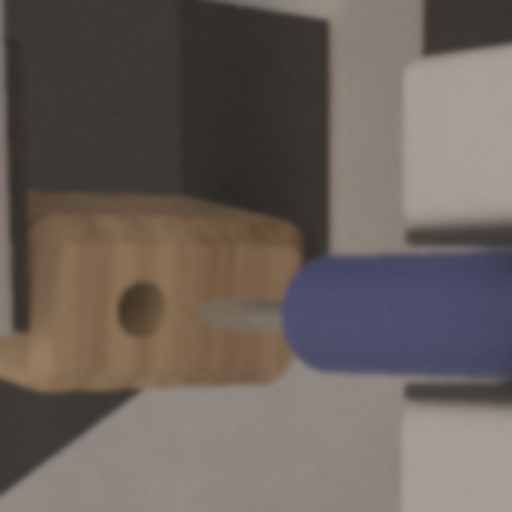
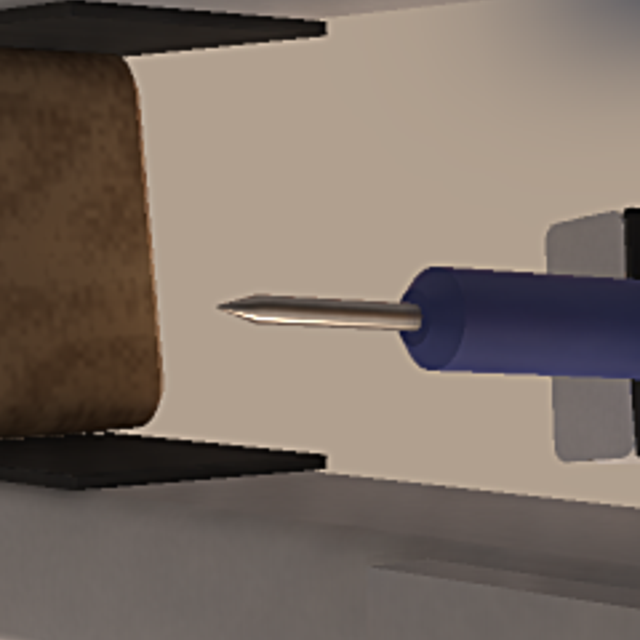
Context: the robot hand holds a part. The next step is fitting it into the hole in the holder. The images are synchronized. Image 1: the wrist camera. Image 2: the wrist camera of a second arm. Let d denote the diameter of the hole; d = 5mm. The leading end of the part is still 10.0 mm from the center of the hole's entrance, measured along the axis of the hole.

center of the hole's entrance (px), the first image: (141, 309)
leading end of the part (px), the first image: (194, 314)
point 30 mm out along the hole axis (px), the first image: (351, 373)
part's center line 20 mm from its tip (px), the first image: (323, 314)
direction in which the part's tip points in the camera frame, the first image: [-0.59, -0.01, 0.81]
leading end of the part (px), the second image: (218, 307)
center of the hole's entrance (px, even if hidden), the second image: (110, 294)
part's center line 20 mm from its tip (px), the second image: (421, 317)
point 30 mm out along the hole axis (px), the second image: (382, 289)
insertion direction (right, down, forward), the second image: [-0.81, 0.00, -0.59]
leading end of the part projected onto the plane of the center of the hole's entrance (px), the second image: (122, 309)
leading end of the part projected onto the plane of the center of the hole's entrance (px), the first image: (129, 294)

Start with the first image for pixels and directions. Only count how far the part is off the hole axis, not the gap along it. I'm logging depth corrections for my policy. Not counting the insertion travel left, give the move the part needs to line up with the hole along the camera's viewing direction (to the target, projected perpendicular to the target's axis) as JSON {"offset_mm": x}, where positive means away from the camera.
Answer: {"offset_mm": 1.6}

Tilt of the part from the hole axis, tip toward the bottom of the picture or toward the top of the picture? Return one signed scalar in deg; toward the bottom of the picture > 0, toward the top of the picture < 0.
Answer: 8

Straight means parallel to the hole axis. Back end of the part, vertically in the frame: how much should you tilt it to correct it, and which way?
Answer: 8°, down

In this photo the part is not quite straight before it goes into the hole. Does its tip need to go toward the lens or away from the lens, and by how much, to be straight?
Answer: Toward the lens, 7°

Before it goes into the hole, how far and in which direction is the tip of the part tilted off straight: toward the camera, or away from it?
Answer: 7° away from the camera

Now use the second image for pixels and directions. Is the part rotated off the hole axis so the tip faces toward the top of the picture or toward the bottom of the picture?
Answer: up
